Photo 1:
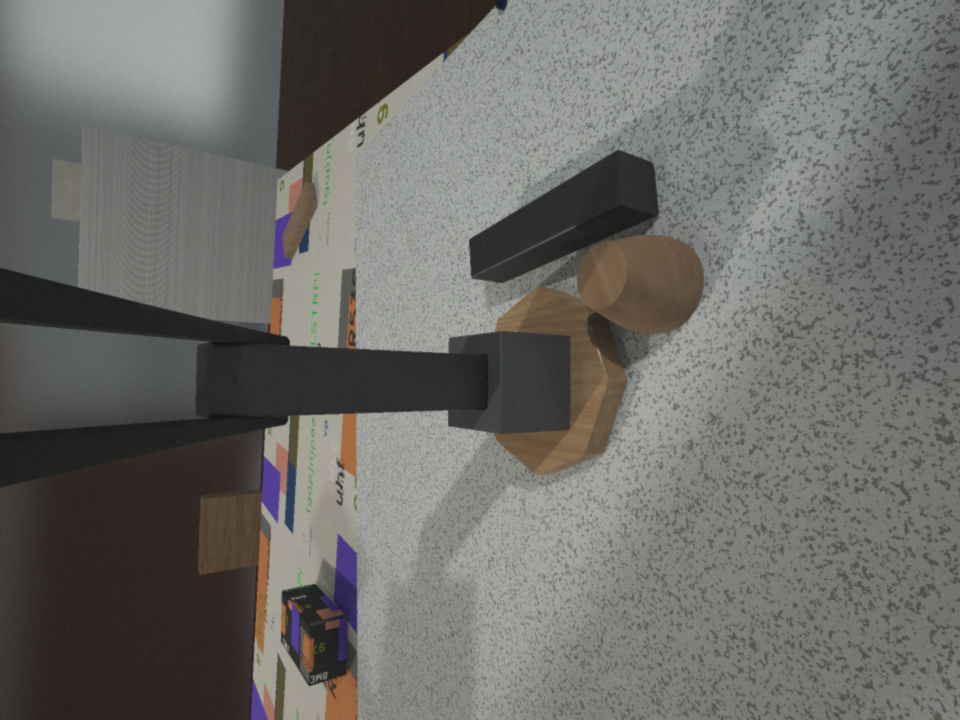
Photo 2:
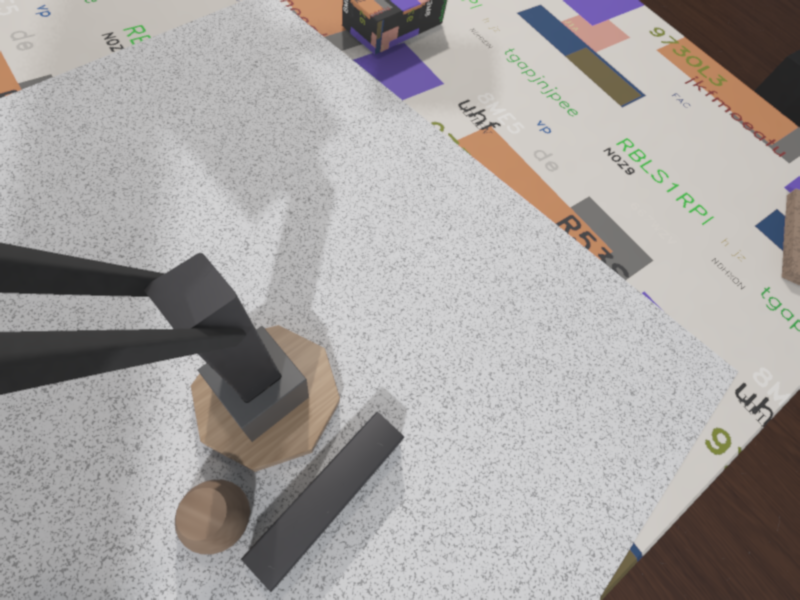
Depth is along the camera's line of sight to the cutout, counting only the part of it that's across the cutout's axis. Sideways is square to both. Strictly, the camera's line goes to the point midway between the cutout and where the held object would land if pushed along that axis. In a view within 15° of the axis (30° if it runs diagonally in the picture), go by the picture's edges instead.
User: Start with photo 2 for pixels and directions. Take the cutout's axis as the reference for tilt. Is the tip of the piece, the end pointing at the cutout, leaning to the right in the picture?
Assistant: Yes
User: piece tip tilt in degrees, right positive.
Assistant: 3.9
